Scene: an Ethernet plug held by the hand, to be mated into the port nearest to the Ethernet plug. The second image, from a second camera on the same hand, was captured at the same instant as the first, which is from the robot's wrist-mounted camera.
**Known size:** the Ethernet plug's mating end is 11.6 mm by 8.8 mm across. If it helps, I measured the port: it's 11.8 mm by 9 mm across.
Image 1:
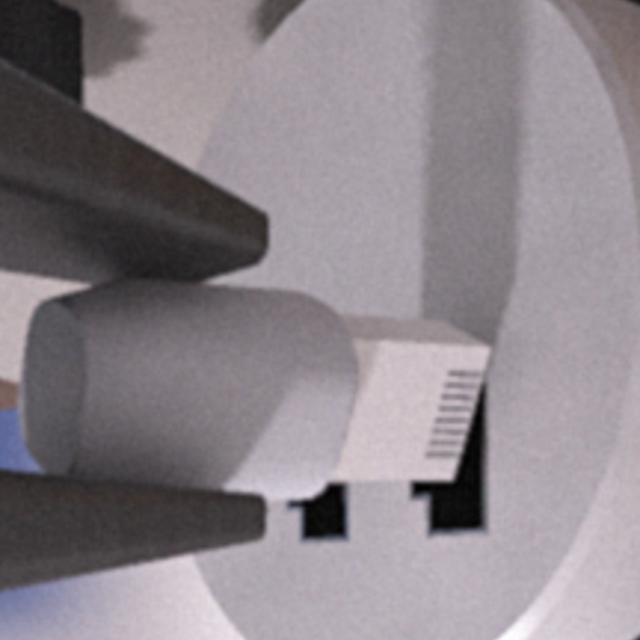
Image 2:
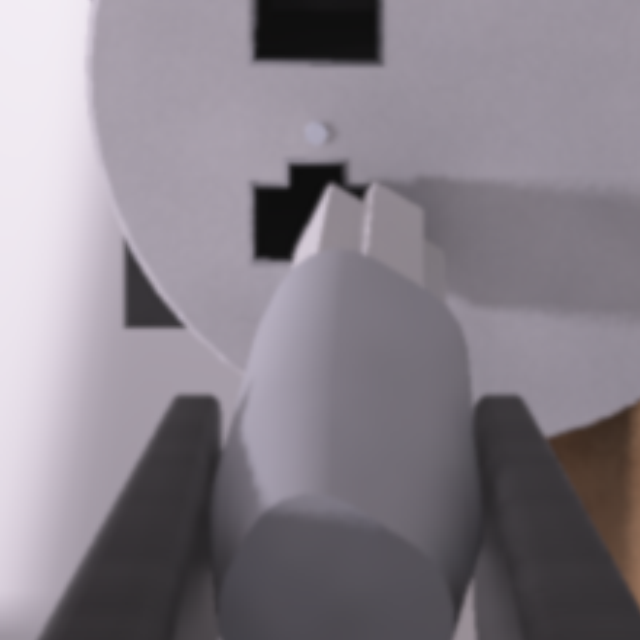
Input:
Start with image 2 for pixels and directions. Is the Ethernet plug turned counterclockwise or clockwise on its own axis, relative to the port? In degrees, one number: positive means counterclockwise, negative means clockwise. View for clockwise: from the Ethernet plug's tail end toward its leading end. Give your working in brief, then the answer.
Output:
Across its leading end, its midline runs from (314, 215) to (427, 282)
Matched to the port, that would run from (306, 246) to (434, 251)
So it's rolled about 28° clockwise
So: -28
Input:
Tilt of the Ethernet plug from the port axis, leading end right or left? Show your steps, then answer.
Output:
Leading end at (370, 248)
30 mm back along its center line: (344, 517)
If it were straight, that would be at (367, 548)
The difference has a component of 24.6 px left
At about 17.2 px/mm, that's 24.6 / 17.2 = 1.4 mm
Its tail end leans asin(1.4 / 30) = 3° that way, so its leading end points right
So: right
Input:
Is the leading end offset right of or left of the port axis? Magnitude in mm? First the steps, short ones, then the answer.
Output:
Leading end at (370, 248), port at (316, 224)
Gap along the axis ≈ 1.8 mm
Pushed straight in, it lands at (370, 237)
Its miss has a component of 54.8 px right
Scale that way ≈ 10.76 px/mm
Offset = 54.8 / 10.76 = 5.1 mm
So: 5.1 mm right
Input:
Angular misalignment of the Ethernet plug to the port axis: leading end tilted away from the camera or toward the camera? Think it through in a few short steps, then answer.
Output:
If it were straight, the Ethernet plug would be seen about 30° from end-on
It's seen about 27° from end-on
Its tail end leans 30 - 27 = 3° toward the camera, so its leading end points away from the camera
So: away
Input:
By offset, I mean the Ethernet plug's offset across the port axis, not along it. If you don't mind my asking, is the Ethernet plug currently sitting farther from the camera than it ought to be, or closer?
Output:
farther
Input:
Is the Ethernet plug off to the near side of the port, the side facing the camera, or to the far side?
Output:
far
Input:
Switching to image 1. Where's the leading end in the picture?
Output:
(449, 400)
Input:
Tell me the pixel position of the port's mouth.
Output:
(456, 462)
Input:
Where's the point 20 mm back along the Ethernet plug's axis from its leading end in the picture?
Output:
(250, 394)
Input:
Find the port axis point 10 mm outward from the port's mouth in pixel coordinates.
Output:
(368, 456)
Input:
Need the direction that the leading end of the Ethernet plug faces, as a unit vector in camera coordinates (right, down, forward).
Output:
[0.82, -0.08, 0.57]
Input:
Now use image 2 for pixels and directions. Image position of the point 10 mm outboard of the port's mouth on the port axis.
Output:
(308, 291)
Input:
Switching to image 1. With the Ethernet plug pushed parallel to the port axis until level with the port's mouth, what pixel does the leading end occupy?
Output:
(464, 402)
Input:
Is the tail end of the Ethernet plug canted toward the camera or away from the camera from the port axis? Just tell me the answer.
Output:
away
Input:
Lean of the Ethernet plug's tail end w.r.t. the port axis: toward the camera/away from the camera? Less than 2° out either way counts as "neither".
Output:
away
